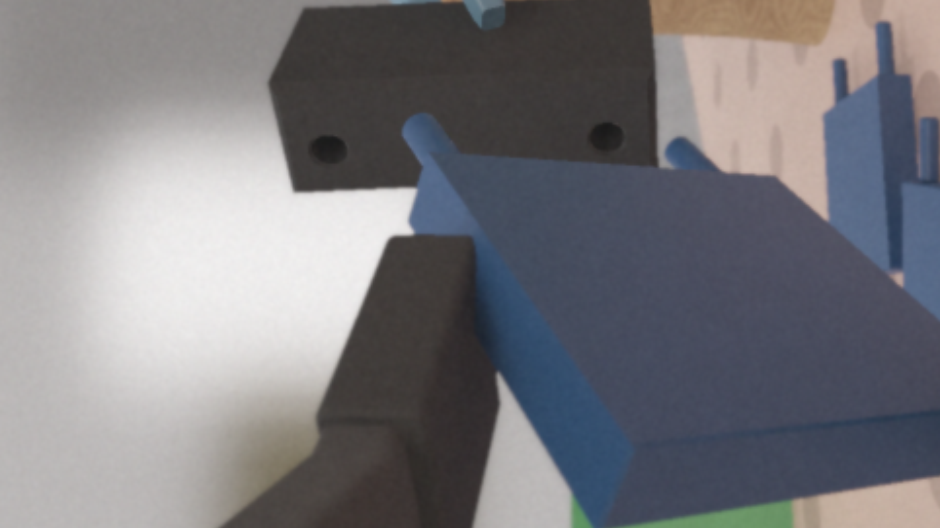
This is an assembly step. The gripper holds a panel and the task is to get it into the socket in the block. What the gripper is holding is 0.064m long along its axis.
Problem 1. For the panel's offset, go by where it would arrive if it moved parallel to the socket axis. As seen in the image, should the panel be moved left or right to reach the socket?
Left
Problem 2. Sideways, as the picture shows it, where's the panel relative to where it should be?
Too far right
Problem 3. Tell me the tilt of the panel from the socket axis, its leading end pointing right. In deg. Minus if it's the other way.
-26
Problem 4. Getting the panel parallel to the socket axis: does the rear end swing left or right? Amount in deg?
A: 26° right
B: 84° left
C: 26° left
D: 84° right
C
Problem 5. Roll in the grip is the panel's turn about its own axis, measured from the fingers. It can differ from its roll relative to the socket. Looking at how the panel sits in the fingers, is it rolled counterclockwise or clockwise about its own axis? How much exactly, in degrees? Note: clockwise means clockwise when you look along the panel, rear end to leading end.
Clockwise, 24°
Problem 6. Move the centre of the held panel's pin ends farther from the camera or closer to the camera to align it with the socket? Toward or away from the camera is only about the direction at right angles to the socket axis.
Farther
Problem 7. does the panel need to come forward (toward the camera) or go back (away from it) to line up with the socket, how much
back, 9.7 mm
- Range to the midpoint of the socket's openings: 17.2 cm
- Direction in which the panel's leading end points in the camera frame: [-0.50, -0.42, 0.76]
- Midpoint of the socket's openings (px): (469, 145)
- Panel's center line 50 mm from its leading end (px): (758, 365)
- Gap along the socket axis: 10.0 mm
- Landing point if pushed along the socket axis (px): (558, 99)
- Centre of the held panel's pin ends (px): (556, 137)
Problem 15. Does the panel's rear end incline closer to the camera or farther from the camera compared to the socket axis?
Closer
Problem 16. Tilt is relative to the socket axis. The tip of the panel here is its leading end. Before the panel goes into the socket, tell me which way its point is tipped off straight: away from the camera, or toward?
Away
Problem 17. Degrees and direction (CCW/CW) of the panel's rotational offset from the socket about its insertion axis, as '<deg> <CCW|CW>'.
24 CW
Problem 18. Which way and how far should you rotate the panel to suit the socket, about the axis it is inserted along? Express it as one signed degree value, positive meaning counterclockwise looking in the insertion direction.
+24°
